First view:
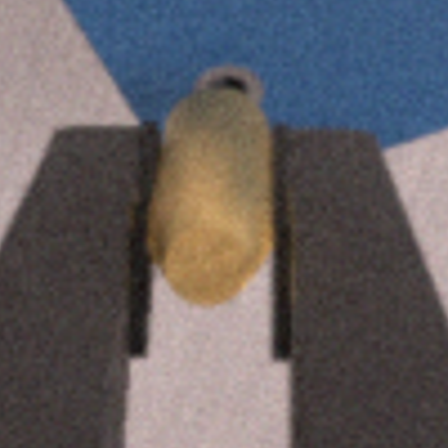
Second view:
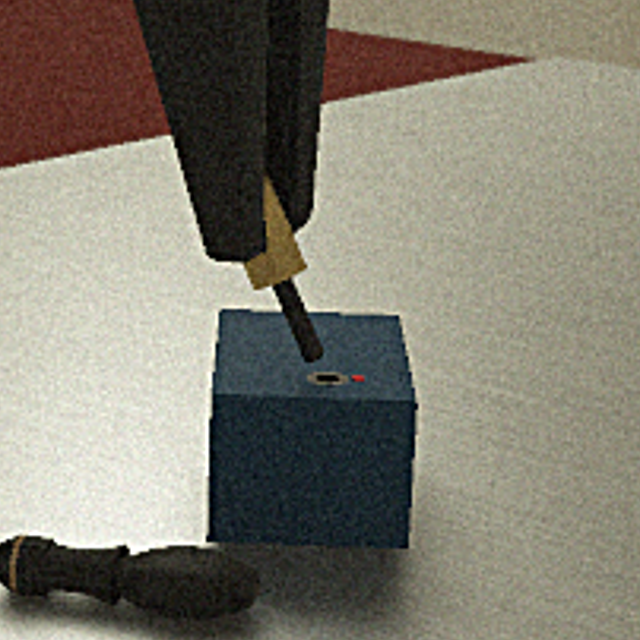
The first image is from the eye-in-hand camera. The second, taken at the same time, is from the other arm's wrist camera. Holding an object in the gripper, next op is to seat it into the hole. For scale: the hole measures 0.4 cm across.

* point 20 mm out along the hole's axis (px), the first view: [234, 242]
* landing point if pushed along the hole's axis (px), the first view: [219, 77]
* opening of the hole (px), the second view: [327, 378]
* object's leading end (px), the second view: [315, 359]
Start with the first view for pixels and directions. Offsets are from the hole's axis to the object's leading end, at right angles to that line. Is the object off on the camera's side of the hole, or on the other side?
the camera's side
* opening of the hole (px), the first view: [228, 92]
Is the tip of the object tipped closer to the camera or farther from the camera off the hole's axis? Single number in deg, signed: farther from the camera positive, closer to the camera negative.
27
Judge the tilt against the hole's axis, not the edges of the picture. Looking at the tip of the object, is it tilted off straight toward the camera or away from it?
Away
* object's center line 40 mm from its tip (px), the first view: [209, 231]
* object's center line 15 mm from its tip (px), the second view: [278, 273]
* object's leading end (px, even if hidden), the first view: [220, 99]
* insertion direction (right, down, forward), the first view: [-0.01, -0.62, 0.79]
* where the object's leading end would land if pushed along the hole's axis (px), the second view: [314, 378]
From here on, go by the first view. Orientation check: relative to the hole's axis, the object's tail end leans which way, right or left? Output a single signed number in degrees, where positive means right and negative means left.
-1
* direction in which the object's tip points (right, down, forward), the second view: [0.39, 0.91, 0.15]
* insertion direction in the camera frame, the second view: [-0.04, 0.95, 0.32]
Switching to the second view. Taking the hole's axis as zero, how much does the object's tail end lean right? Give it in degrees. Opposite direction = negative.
-26
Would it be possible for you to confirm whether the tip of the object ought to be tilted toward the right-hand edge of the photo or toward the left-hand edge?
It ought to be tilted toward the left-hand edge.
